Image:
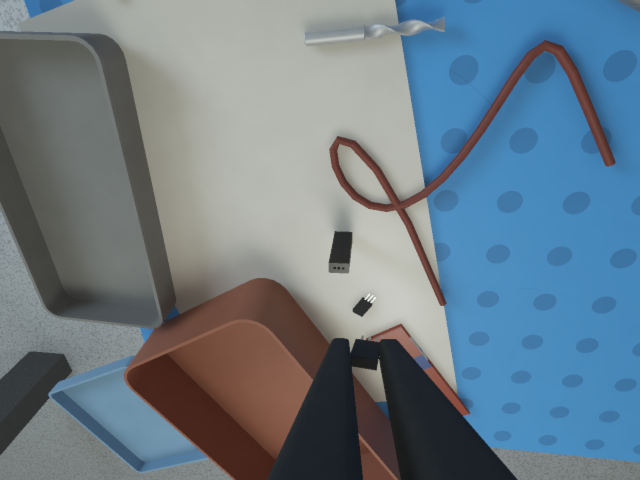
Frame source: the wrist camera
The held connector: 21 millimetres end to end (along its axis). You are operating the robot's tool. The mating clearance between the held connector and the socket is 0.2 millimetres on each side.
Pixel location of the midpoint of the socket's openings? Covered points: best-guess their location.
x=338, y=268
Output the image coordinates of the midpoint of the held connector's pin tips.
x=369, y=337
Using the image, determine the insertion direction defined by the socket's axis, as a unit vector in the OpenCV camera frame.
[0.13, -0.49, 0.86]
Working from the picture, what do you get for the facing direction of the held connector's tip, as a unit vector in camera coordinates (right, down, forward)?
[0.23, -0.13, 0.96]
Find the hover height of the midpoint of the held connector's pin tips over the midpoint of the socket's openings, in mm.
85.4 mm
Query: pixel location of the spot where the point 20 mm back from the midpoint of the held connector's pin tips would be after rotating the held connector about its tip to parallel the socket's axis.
x=368, y=382
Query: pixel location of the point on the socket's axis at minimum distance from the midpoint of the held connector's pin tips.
x=320, y=387
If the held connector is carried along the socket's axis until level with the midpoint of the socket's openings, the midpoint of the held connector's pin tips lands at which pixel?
x=372, y=226
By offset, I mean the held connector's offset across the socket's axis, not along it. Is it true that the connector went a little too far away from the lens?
No
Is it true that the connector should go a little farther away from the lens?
Yes
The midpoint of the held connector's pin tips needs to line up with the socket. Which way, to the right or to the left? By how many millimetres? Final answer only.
left, 16.7 mm
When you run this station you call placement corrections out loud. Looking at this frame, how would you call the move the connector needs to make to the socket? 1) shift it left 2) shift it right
1
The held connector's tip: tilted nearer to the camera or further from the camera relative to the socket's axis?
further
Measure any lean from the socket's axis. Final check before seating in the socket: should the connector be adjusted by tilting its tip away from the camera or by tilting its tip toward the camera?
It should be adjusted by tilting its tip 22° toward the camera.
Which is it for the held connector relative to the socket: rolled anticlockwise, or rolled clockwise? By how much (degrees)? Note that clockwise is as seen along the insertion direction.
Hard to tell from this view: somewhere between 9° clockwise and 20° anticlockwise. I'd look again from closer, or from another side.
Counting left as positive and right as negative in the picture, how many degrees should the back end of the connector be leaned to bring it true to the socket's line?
-7°
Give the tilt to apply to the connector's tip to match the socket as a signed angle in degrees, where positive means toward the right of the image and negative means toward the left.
-7°
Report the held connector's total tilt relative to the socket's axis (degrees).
23°
